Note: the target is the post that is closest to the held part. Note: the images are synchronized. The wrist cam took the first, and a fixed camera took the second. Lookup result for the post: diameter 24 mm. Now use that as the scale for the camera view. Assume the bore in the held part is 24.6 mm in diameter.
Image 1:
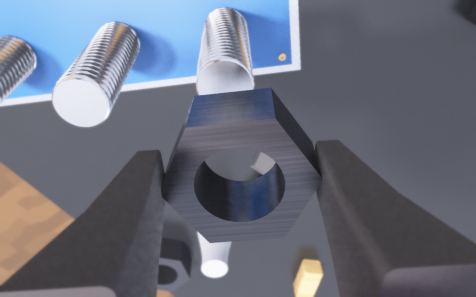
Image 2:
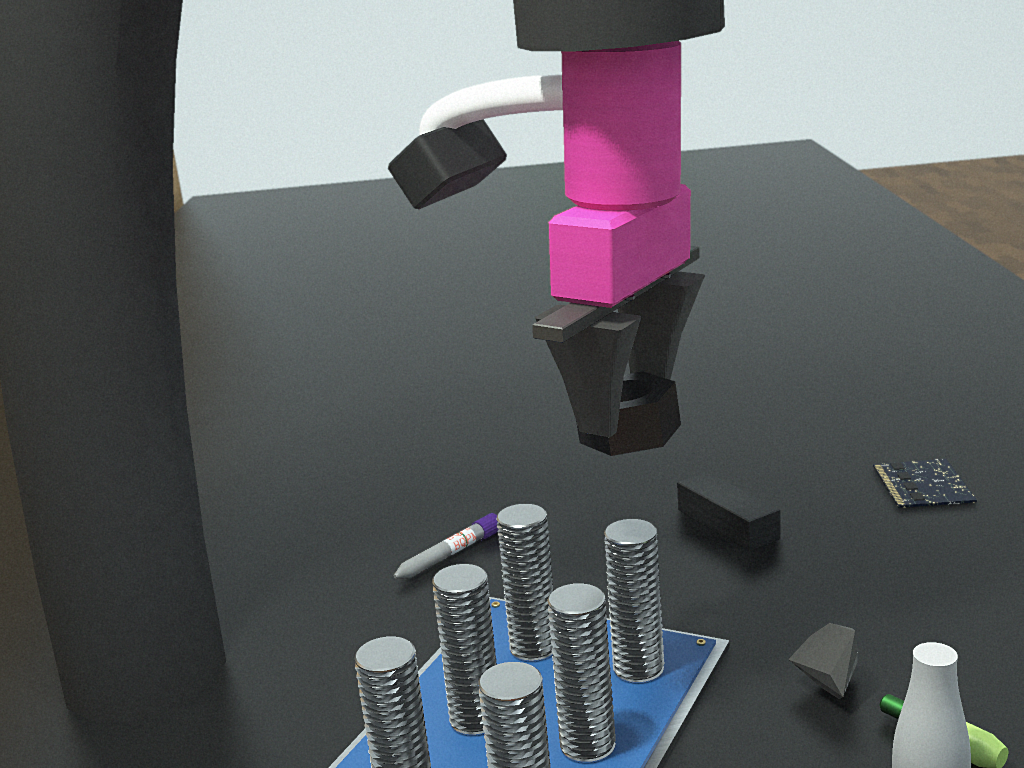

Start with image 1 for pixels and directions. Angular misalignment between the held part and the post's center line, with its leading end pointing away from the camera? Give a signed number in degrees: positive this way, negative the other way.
4

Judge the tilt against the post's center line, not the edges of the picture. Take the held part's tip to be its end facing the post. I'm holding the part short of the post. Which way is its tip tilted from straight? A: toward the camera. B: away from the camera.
B

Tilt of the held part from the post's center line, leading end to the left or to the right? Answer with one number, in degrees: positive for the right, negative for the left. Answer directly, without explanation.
2

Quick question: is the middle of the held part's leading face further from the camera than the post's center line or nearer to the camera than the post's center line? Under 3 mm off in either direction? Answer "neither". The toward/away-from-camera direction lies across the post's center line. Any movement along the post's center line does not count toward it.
neither
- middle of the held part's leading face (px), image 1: [240, 148]
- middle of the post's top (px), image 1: [224, 86]
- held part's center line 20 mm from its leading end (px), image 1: [239, 186]
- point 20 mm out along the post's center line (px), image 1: [224, 110]
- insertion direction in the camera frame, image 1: [-0.02, -0.56, 0.82]
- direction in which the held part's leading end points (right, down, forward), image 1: [0.02, -0.50, 0.86]
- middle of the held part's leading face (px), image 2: [630, 434]
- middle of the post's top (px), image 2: [630, 530]
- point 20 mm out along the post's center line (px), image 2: [627, 489]
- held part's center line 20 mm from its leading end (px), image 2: [624, 391]
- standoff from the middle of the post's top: 43.9 mm
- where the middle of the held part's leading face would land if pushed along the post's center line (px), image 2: [635, 525]
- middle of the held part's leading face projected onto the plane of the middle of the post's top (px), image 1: [237, 86]

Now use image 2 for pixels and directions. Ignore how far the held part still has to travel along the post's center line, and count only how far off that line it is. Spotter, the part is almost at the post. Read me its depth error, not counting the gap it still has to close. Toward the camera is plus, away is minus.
-4.3 mm

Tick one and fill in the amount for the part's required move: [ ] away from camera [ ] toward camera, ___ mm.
Toward camera, 4.3 mm

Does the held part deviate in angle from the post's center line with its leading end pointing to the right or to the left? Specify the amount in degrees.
right, 5°

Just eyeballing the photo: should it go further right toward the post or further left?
It should go further left.
